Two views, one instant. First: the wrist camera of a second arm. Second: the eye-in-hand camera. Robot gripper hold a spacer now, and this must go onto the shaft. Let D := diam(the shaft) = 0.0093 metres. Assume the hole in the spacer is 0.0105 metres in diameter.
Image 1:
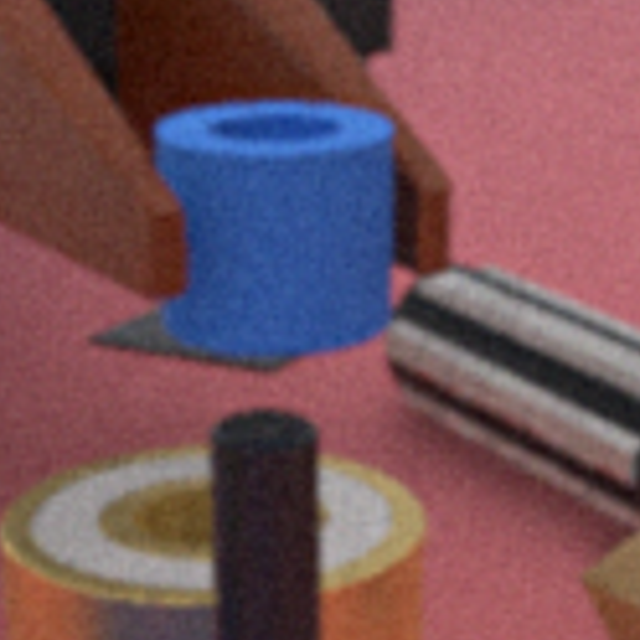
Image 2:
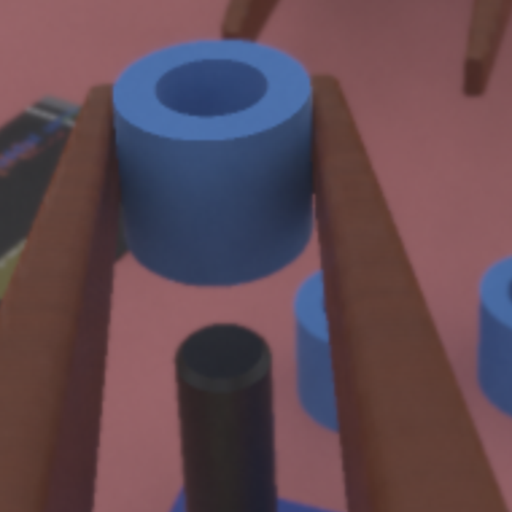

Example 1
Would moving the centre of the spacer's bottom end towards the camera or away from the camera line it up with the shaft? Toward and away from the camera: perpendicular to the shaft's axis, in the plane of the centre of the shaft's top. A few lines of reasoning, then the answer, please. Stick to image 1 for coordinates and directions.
Image 1: leading end at (277,323), shaft at (264,423)
Image 2: leading end at (219,228), shaft at (222,350)
Let g be the gap along the axis, d the offset away from image 1's camera, and s the offset to the right in image 1
s ≈ 1.2 mm
In image 1 it looks 7.8 mm out along the axis: 0.94 g + 0.33 d = 7.8
In image 2 it looks 11.1 mm out along the axis: 0.76 g - 0.63 d + 0.19 s = 11.1
Solving: g = 10.1 mm, d = -5.1 mm
Answer: Away
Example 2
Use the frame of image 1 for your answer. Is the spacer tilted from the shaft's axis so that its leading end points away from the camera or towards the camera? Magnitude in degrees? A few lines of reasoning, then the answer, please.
If it were straight, the spacer would be seen about 73° from end-on
It's seen about 73° from end-on
Its rear end leans 73 - 73 = 0°
Answer: 0 degrees
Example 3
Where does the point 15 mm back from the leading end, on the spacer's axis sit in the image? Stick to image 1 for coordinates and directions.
(275,135)
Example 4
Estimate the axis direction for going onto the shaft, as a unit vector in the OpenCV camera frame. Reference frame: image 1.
[0.01, 0.92, 0.40]
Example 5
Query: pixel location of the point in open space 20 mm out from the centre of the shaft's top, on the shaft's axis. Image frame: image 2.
(212,171)
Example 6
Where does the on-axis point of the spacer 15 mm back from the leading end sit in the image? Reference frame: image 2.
(211,92)
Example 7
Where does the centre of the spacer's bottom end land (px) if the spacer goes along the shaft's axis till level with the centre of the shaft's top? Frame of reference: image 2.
(223,313)
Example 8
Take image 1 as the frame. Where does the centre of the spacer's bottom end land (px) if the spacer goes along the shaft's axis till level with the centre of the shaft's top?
(279,443)
